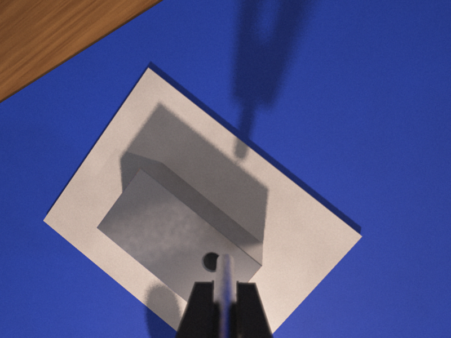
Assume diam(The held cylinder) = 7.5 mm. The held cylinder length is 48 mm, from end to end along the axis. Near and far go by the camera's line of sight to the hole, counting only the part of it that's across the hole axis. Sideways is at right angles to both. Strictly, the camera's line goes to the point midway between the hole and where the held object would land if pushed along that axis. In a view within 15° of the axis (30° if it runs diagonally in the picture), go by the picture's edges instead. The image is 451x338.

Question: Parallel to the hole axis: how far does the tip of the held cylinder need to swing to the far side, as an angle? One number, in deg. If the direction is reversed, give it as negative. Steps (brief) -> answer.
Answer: Tip at (225, 261)
30 mm back along its center line: (224, 311)
If it were straight, that would be at (213, 298)
The difference has a component of 8.8 px to the far side
At about 2.83 px/mm, that's 8.8 / 2.83 = 3.1 mm
Its rear end leans asin(3.1 / 30) = 6° that way, so its tip points to the near side
=> 6
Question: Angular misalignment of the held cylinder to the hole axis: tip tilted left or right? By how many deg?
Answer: 10 degrees left
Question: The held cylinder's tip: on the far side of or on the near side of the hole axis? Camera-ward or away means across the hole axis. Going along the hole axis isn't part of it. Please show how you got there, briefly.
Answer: Tip at (225, 261), hole at (211, 262)
Gap along the axis ≈ 10.9 mm
Pushed straight in, it lands at (228, 252)
Its miss has a component of 15.5 px to the near side
Scale that way ≈ 2.07 px/mm
Offset = 15.5 / 2.07 = 7.5 mm
=> Near side
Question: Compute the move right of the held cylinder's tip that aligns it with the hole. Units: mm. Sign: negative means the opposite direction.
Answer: -5.5
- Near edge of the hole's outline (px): (215, 253)
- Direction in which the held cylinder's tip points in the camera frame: [0.01, -0.26, 0.97]
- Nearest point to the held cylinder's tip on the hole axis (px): (207, 272)
